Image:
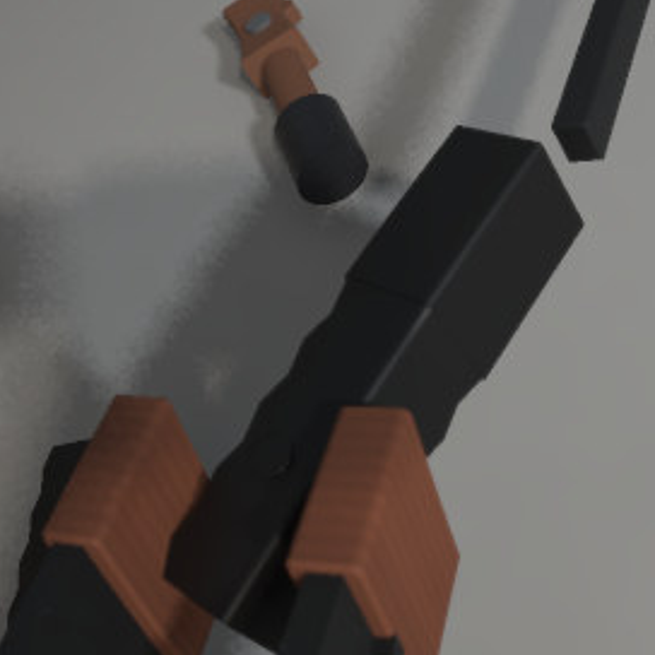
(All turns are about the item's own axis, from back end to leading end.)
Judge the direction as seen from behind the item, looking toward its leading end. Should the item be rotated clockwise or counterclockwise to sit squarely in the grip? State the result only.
Clockwise
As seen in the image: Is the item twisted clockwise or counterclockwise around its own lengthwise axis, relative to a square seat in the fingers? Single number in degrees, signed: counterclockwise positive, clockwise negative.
+13
